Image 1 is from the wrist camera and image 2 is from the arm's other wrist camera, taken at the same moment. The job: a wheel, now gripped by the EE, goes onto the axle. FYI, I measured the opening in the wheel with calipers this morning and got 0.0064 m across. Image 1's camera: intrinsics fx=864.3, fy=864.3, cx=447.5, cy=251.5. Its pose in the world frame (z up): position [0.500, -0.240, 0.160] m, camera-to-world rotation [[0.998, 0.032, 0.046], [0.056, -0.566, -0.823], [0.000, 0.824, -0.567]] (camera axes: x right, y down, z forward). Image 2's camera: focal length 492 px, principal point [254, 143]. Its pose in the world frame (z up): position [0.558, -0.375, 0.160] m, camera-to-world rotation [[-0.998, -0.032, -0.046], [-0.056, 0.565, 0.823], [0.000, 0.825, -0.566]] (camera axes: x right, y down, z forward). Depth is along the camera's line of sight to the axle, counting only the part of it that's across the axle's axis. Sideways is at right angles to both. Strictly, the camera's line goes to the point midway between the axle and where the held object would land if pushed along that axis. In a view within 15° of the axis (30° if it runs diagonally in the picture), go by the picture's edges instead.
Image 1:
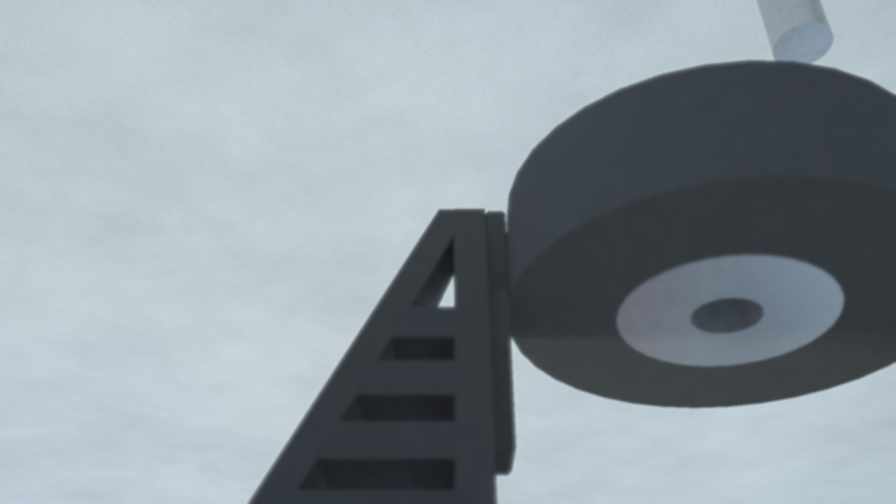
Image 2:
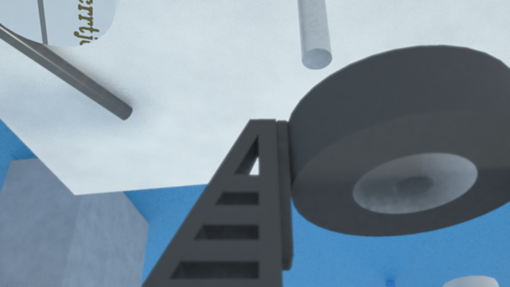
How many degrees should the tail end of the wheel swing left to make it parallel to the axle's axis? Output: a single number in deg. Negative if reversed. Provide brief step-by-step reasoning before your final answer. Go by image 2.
Leading end at [397, 123]
10 mm back along its center line: [410, 172]
If it were straight, that would be at [407, 172]
The difference has a component of 2.5 px right
At about 6.3 px/mm, that's 2.5 / 6.3 = 0.4 mm
Its tail end leans asin(0.4 / 10) = 2° that way, so its leading end points left
So: 2

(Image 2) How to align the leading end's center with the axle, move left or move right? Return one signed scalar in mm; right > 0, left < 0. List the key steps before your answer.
Leading end at [397, 123], axle at [316, 59]
Gap along the axis ≈ 19.0 mm
Pushed straight on, it lands at [381, 47]
Its miss has a component of 66.1 px right
Scale that way ≈ 5.08 px/mm
Offset = 66.1 / 5.08 = 13.0 mm
So: -13.0
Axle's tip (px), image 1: [802, 45]
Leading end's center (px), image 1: [708, 205]
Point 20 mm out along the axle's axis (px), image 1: [852, 191]
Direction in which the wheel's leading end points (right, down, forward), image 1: [0.04, -0.82, 0.57]
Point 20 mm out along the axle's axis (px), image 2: [324, 139]
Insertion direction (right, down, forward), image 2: [0.00, -0.82, 0.57]
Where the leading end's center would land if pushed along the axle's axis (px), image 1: [679, 69]
